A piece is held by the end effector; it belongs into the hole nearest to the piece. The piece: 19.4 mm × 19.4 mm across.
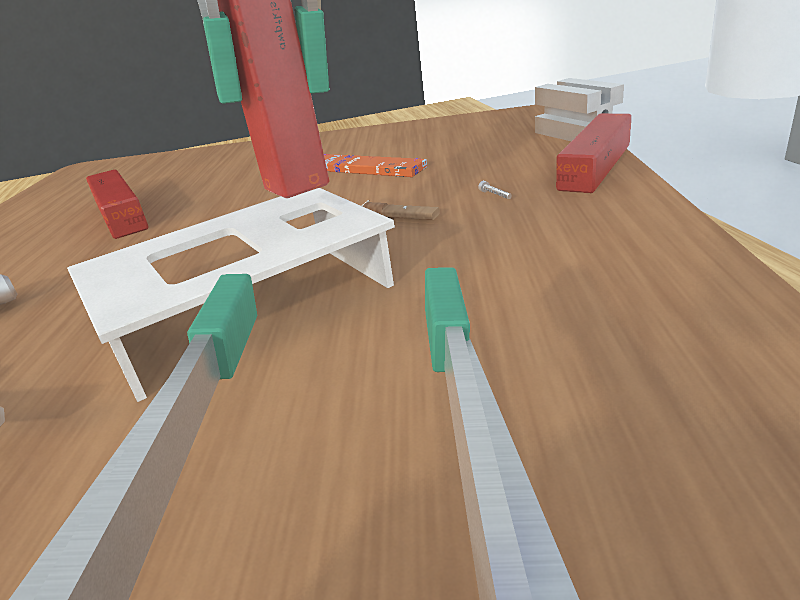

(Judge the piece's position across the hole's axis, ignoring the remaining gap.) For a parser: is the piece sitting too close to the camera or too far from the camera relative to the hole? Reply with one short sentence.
It is too close to the camera.

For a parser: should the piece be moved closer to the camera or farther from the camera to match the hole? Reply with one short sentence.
It should be moved farther from the camera.

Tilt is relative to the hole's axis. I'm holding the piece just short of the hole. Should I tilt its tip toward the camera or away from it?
Away from the camera.

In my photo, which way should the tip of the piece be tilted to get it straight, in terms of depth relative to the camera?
Away from the camera

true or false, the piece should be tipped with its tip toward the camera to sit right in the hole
false

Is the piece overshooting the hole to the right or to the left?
left

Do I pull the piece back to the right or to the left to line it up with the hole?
right
